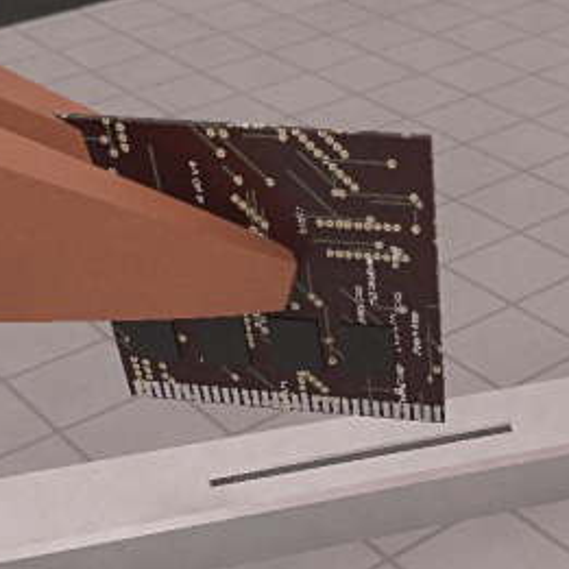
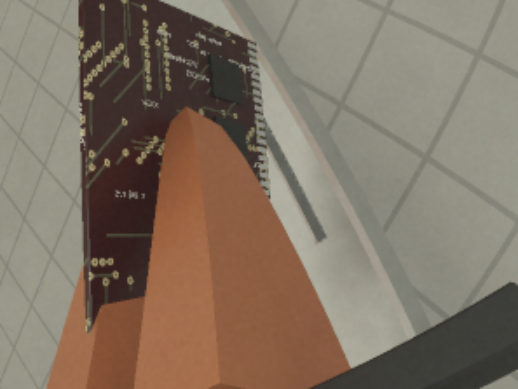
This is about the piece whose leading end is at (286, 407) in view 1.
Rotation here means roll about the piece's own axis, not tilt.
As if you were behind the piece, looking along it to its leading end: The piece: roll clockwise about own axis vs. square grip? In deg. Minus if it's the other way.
26
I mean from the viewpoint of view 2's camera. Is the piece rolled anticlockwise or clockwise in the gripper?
Clockwise
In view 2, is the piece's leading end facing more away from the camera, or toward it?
Away
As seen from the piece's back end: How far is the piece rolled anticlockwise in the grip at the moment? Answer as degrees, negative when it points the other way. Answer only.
-26
